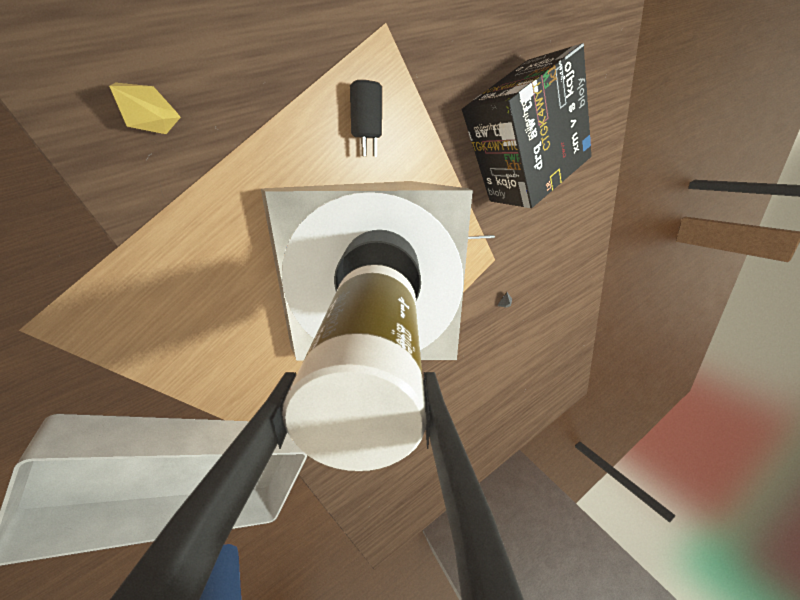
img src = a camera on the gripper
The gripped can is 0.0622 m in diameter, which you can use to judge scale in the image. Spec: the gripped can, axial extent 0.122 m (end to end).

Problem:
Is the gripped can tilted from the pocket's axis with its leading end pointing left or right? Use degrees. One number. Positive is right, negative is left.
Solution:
0
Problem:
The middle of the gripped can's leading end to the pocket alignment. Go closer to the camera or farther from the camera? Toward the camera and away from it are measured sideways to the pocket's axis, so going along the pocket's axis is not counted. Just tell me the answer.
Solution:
closer
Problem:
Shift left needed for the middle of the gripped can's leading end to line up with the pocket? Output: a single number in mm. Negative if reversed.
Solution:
1.1
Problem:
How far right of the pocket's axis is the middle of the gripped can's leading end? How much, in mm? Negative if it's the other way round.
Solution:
1.1
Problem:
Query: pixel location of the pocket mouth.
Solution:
(377, 283)
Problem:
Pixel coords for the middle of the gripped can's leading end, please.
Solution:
(376, 301)
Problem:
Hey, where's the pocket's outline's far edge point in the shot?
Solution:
(371, 319)
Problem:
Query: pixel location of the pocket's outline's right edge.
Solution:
(418, 290)
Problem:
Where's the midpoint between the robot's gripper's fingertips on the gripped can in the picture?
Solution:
(360, 385)
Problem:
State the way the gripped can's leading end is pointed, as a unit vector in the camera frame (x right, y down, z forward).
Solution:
[0.01, -0.43, 0.90]
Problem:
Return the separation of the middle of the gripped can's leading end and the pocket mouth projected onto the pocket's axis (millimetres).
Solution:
25.2 mm
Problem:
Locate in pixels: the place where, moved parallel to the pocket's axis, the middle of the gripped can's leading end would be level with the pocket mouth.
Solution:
(378, 288)
